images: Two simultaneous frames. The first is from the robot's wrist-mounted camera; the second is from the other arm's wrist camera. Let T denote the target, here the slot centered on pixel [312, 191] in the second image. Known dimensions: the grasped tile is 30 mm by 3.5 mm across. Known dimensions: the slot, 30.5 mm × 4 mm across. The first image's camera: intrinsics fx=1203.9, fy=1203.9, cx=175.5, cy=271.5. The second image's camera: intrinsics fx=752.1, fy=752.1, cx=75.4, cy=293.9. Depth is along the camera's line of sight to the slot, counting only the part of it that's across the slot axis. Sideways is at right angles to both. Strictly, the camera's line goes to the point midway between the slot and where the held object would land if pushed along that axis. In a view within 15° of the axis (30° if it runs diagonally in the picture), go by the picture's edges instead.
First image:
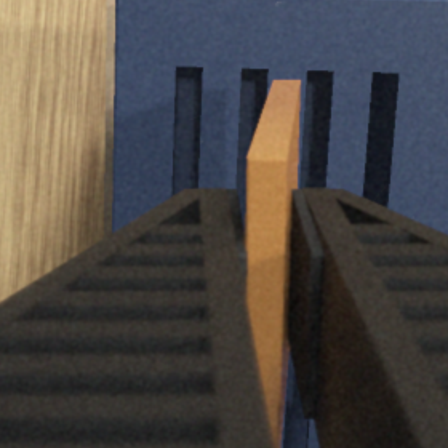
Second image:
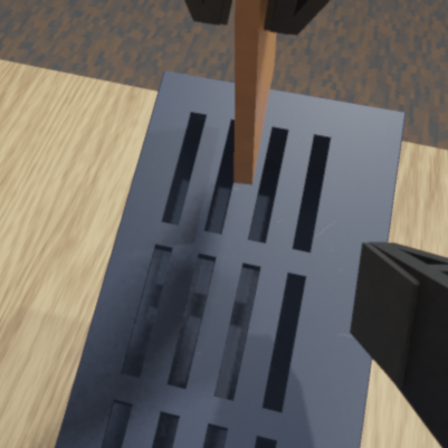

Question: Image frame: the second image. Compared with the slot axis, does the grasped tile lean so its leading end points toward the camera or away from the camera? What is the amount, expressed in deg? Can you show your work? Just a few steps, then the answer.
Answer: Leading end at [254, 123]
30 mm back along its center line: [259, 9]
If it were straight, that would be at [281, 14]
The difference has a component of 1.1 px away from the camera
At about 4.66 px/mm, that's 1.1 / 4.66 = 0.2 mm
Its back end leans asin(0.2 / 30) = 0° that way
So: 0°

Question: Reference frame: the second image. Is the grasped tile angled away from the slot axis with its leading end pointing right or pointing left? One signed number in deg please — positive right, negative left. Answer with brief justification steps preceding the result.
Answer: Leading end at [254, 123]
30 mm back along its center line: [259, 9]
If it were straight, that would be at [281, 14]
The difference has a component of 22.3 px left
At about 6.02 px/mm, that's 22.3 / 6.02 = 3.7 mm
Its back end leans asin(3.7 / 30) = 7° that way, so its leading end points right
So: 7

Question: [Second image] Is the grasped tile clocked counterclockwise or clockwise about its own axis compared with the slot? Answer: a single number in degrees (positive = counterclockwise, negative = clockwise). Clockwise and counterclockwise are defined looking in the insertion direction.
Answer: 2

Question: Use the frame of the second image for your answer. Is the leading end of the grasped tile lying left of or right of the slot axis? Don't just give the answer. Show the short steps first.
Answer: Leading end at [254, 123], slot at [312, 191]
Gap along the axis ≈ 18.3 mm
Pushed straight in, it lands at [242, 172]
Its miss has a component of 71.9 px left
Scale that way ≈ 4.57 px/mm
Offset = 71.9 / 4.57 = 15.7 mm
So: left
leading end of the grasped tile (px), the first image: [284, 192]
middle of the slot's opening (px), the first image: [377, 174]
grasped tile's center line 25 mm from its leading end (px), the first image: [276, 238]
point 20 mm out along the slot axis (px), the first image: [401, 208]
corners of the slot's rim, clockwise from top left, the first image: [372, 72], [399, 72], [382, 272], [356, 271]
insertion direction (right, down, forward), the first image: [0.00, -0.30, 0.95]
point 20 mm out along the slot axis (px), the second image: [334, 138]
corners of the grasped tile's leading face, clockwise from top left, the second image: [256, 66], [273, 67], [252, 185], [234, 183]
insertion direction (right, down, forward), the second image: [0.07, 0.40, 0.91]
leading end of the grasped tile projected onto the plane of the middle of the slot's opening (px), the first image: [273, 162]

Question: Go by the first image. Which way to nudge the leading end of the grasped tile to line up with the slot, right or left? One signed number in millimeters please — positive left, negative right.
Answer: -15.6

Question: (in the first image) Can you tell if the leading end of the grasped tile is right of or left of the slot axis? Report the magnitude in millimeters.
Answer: left, 15.6 mm
